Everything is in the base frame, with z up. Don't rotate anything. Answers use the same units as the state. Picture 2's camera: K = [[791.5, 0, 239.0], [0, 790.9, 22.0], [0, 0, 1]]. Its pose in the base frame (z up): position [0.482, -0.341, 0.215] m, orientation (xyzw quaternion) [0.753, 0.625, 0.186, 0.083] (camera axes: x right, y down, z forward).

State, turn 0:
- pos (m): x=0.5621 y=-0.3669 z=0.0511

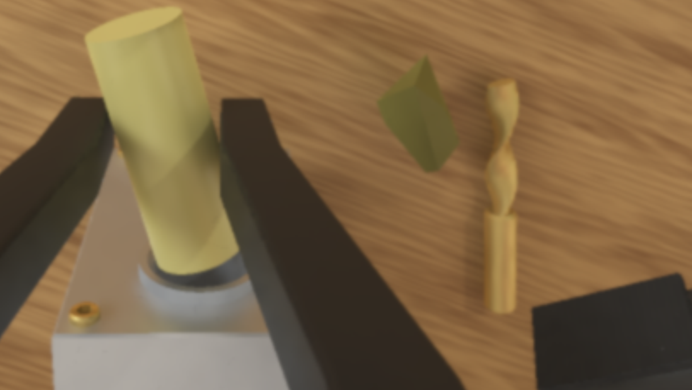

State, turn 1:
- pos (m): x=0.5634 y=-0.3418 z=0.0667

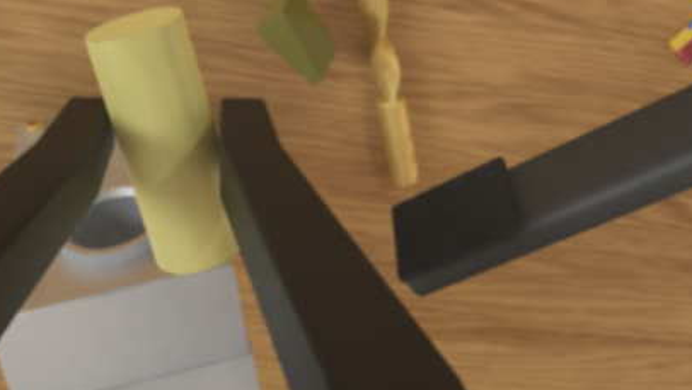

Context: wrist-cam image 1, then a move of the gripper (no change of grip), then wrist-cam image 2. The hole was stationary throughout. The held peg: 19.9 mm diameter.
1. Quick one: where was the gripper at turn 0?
x=0.5621 y=-0.3669 z=0.0511

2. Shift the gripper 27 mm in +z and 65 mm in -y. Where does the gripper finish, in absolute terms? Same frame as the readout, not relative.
x=0.5634 y=-0.4068 z=0.0937
